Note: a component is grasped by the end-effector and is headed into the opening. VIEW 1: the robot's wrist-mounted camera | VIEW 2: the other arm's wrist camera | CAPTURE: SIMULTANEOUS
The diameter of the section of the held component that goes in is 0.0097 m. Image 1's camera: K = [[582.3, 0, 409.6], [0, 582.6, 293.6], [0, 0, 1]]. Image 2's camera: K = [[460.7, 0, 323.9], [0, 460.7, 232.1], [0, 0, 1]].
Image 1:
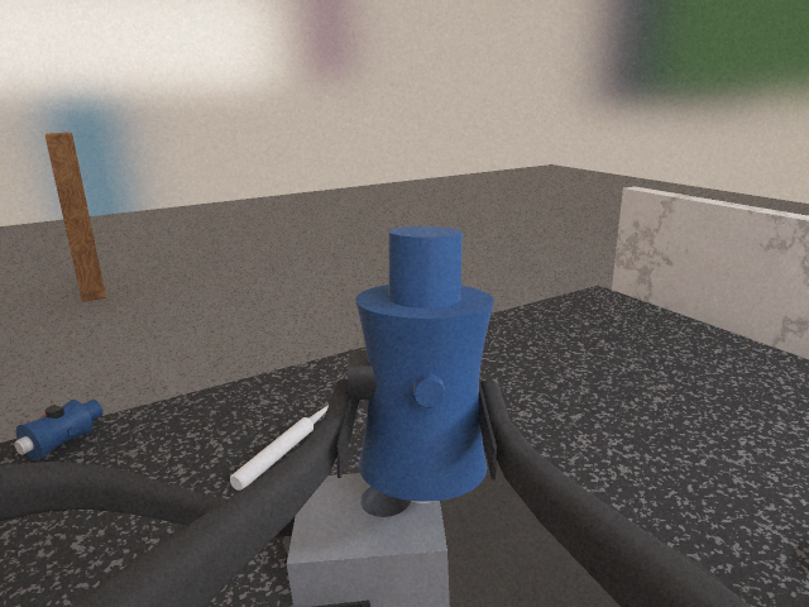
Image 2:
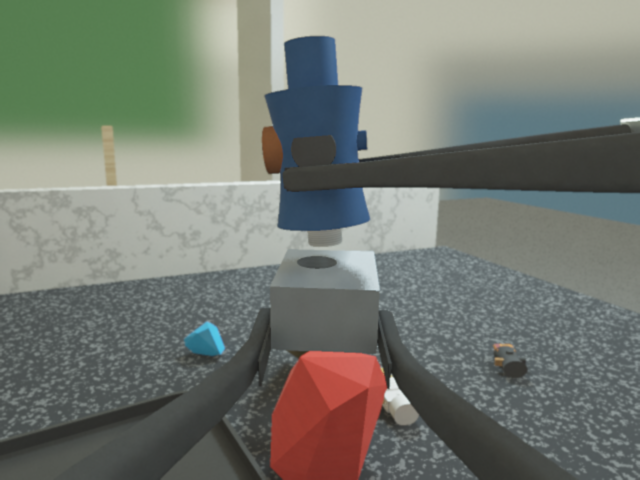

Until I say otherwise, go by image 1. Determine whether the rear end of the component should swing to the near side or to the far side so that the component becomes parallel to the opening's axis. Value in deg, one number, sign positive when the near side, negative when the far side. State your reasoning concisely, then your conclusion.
If it were straight, the component would be seen about 51° from end-on
It's seen about 57° from end-on
Its rear end leans 57 - 51 = 6° to the far side, so its tip points to the near side
=> +6

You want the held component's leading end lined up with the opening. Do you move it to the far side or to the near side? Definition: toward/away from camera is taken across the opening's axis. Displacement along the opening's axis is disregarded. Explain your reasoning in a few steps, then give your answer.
Image 1: tip at (422, 489), opening at (385, 498)
Image 2: tip at (325, 243), opening at (316, 262)
Let g be the gap along the axis, d the offset away from image 1's camera, and s the offset to the right in image 1
s ≈ 7.8 mm
In image 1 it looks 1.0 mm out along the axis: 0.77 g + 0.64 d - 0.02 s = 1.0
In image 2 it looks 2.3 mm across the axis (right is positive): -1.0 d + 0.07 s = 2.3
Solving: g = 3.0 mm, d = -1.8 mm
=> far side

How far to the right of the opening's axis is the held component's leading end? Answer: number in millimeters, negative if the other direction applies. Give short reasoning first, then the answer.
Tip at (422, 489), opening at (385, 498)
Gap along the axis ≈ 3.0 mm
Pushed straight in, it lands at (423, 501)
Its miss has a component of 37.0 px right
Scale that way ≈ 4.77 px/mm
Offset = 37.0 / 4.77 = 7.8 mm
=> +7.8

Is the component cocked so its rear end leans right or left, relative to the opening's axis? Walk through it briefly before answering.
Tip at (422, 489)
50 mm back along its center line: (425, 251)
If it were straight, that would be at (408, 258)
The difference has a component of 18.2 px right
At about 5.52 px/mm, that's 18.2 / 5.52 = 3.3 mm
Its rear end leans asin(3.3 / 50) = 4° that way, so its tip points left
=> right

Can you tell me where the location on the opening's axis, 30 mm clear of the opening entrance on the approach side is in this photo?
(375, 372)

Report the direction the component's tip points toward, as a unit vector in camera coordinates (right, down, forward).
[-0.01, 0.97, 0.25]

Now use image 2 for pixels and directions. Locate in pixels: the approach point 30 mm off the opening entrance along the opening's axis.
(318, 148)

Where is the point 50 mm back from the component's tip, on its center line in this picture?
(310, 56)

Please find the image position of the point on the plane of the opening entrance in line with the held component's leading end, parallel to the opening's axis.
(325, 253)
